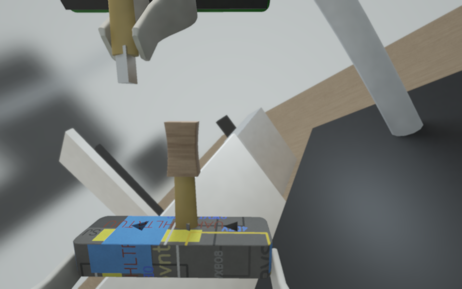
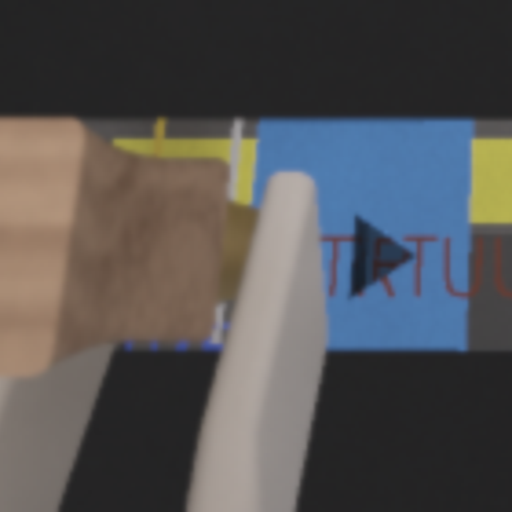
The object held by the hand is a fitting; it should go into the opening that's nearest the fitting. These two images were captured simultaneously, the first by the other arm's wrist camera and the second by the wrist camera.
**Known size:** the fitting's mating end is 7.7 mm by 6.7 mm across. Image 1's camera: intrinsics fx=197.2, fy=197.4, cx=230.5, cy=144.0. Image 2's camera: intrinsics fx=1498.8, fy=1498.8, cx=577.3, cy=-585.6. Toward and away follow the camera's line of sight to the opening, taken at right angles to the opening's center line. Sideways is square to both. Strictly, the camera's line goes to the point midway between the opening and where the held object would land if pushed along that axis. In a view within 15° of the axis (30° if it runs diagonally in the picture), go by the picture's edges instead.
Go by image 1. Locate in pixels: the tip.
[128, 83]
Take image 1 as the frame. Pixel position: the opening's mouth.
[140, 225]
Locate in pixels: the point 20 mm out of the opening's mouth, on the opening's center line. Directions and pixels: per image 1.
[137, 186]
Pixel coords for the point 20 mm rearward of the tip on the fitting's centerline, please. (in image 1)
[123, 32]
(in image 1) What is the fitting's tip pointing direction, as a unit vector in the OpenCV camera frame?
[0.00, 0.98, 0.18]
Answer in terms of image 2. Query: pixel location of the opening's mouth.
[373, 255]
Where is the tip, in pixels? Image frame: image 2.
[243, 251]
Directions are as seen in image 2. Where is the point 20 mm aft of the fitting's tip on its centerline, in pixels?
[171, 249]
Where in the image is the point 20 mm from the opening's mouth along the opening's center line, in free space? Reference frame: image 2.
[345, 255]
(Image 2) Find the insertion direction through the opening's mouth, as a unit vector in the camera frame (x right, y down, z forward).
[0.02, 0.49, 0.87]
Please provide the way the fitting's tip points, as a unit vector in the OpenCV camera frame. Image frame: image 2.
[0.02, 0.49, 0.87]
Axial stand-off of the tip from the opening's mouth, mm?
66.6 mm
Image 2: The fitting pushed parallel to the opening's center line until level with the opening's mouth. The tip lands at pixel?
[373, 255]
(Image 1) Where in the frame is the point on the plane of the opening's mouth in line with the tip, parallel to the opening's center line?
[140, 225]
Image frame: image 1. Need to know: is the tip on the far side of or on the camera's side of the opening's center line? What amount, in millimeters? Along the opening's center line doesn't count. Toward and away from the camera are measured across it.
0.1 mm to the camera's side
